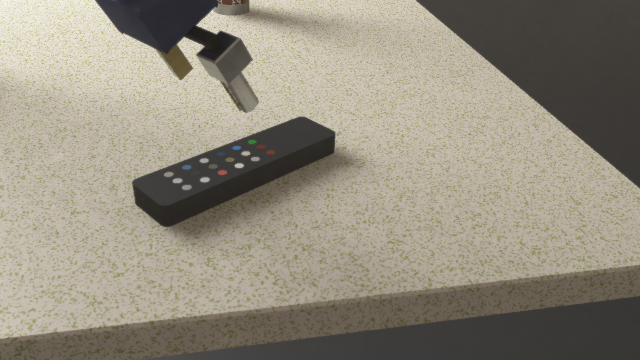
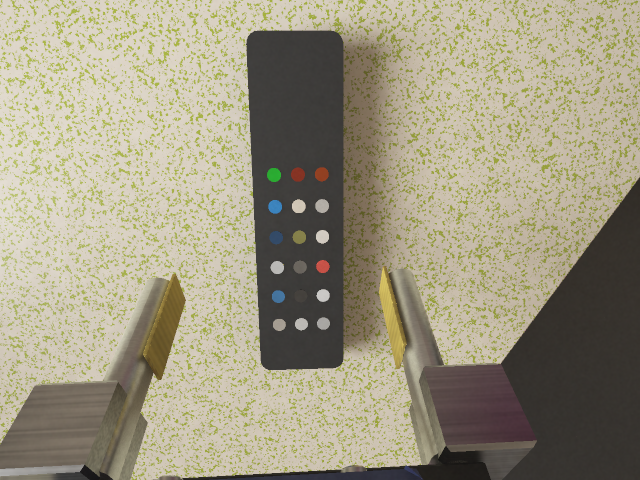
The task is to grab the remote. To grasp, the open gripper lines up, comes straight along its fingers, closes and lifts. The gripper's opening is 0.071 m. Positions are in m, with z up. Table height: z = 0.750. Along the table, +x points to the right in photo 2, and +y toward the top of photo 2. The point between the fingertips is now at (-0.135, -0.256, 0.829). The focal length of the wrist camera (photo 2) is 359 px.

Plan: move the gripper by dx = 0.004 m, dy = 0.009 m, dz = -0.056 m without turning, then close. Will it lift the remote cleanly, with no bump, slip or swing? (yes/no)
no

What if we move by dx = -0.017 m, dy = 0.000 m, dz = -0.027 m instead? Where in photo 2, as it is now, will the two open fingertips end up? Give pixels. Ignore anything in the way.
(161, 268) and (327, 262)

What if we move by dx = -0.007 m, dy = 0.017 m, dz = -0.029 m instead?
(185, 226) and (352, 221)
